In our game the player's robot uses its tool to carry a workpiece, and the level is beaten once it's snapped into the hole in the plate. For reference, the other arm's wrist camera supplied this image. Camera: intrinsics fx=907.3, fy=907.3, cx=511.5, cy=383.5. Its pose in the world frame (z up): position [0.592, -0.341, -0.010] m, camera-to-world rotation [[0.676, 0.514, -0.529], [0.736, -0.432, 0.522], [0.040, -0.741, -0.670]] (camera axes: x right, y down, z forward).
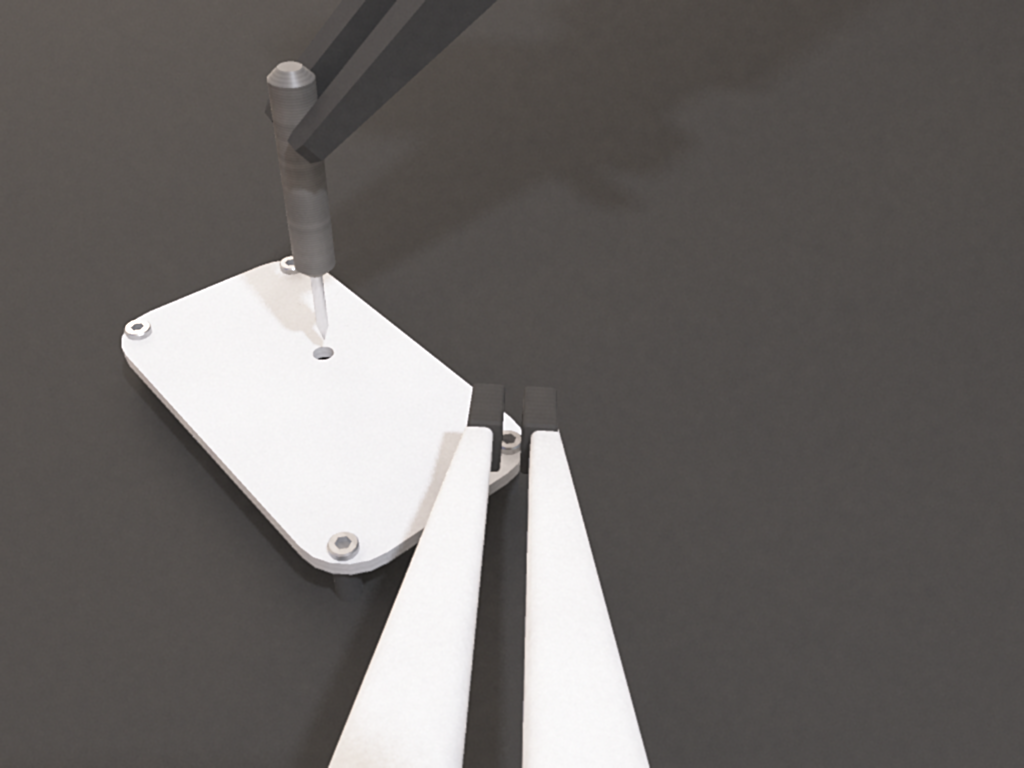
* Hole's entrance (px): (323, 353)
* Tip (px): (324, 339)
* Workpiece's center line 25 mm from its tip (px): (311, 241)
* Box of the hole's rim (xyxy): [312, 346, 334, 360]
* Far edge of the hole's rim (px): (322, 346)
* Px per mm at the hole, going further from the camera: 2.9
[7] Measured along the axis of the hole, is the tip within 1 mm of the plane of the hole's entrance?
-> No
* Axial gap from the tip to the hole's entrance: 3.2 mm
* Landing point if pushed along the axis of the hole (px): (325, 350)
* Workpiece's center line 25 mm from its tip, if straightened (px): (311, 241)
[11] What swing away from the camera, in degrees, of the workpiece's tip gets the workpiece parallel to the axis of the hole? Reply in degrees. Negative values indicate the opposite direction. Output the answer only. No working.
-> 0
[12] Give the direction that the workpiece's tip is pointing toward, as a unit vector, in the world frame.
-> [0.00, 0.00, -1.00]
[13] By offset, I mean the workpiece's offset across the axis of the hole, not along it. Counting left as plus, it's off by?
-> -0.6 mm
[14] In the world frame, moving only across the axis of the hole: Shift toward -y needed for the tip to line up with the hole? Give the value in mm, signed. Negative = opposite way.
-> +0.9
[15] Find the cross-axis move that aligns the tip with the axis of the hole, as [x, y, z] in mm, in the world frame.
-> [0.4, -0.9, 0.0]
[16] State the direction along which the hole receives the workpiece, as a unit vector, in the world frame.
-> [0.00, 0.00, -1.00]
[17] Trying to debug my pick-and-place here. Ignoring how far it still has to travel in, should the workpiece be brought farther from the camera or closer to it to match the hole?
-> Closer
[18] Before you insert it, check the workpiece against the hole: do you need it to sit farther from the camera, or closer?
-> Closer
